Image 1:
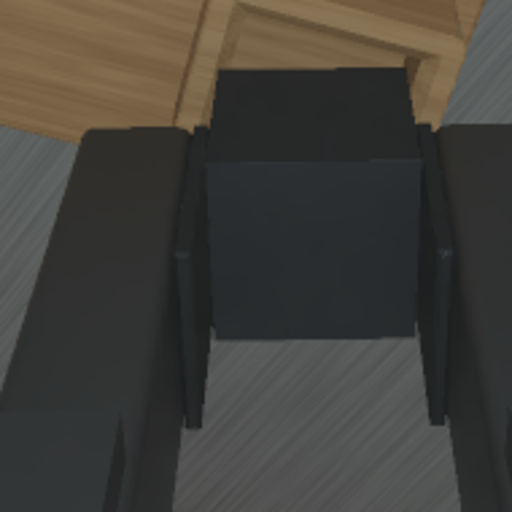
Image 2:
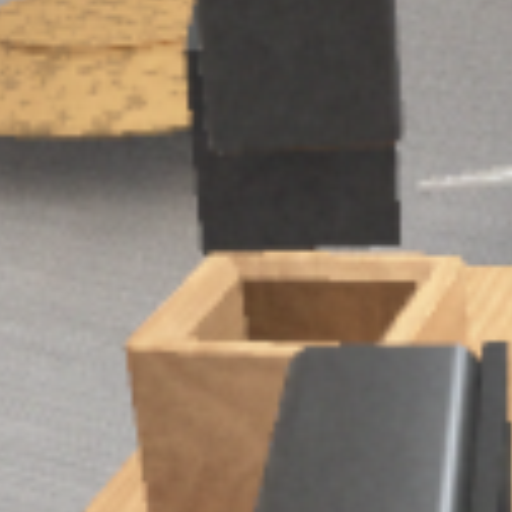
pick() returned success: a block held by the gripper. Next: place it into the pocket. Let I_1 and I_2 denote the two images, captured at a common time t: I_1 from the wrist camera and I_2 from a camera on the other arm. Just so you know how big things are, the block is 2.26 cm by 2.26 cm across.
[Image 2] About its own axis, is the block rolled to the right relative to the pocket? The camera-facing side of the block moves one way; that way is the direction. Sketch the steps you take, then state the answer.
Across its leading end, its midline runs from (206, 222) to (398, 213)
Matched to the pocket, that would run from (211, 213) to (395, 222)
So it's rolled about 17° to the right
Answer: yes
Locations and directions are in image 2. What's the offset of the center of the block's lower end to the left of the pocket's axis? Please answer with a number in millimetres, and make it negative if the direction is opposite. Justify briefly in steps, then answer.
Leading end at (303, 217), pocket at (300, 299)
Gap along the axis ≈ 10.5 mm
Pushed straight in, it lands at (311, 299)
Its miss has a component of 10.6 px to the right
Scale that way ≈ 8.39 px/mm
Offset = 10.6 / 8.39 = 1.3 mm
Answer: -1.3
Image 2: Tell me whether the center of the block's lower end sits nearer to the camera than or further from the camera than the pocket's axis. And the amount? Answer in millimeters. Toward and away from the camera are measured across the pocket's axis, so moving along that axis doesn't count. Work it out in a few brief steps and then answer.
Image 2: leading end at (303, 217), pocket at (300, 299)
Image 1: leading end at (313, 151), pocket at (309, 121)
Let g be the gap along the axis, d the offset away from image 2's camera, and s the offset to the right in image 2
s ≈ 1.3 mm
In image 2 it looks 9.6 mm out along the axis: 0.93 g + 0.36 d = 9.6
In image 1 it looks 0.4 mm across the axis (right is positive): -1.0 d - 0.06 s = 0.4
Solving: g = 10.5 mm, d = -0.5 mm
Answer: 0.5 mm nearer
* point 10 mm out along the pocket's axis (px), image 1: (309, 158)
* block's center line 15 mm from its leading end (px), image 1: (313, 212)
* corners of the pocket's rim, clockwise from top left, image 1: (245, 18), (423, 66), (368, 215), (200, 174)
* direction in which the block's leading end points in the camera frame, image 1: [-0.03, -0.47, 0.88]
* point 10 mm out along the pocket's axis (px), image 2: (292, 221)
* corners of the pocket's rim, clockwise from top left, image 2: (238, 262), (419, 267), (368, 339), (173, 332)
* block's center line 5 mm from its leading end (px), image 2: (300, 177)
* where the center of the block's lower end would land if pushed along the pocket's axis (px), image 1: (313, 112)
